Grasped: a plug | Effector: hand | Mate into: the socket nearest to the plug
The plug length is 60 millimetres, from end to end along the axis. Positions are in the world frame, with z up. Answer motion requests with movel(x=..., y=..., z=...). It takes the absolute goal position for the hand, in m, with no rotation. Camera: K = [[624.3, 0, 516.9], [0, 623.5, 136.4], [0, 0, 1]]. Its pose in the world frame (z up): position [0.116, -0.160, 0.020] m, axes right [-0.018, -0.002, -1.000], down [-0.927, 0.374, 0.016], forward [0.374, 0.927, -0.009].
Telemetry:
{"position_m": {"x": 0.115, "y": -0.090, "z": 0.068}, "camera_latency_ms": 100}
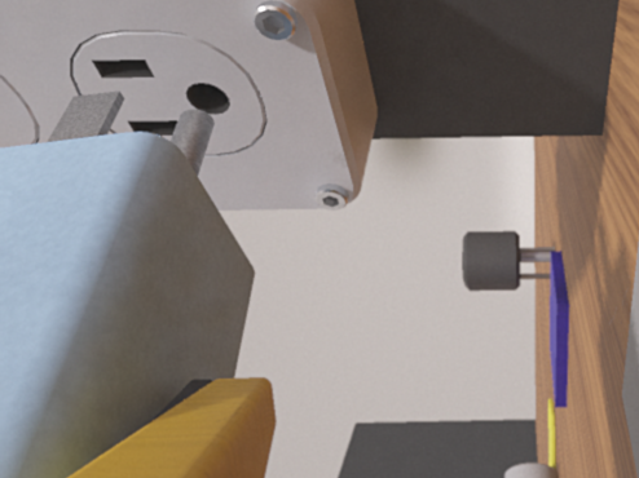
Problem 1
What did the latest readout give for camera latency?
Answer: 100 ms
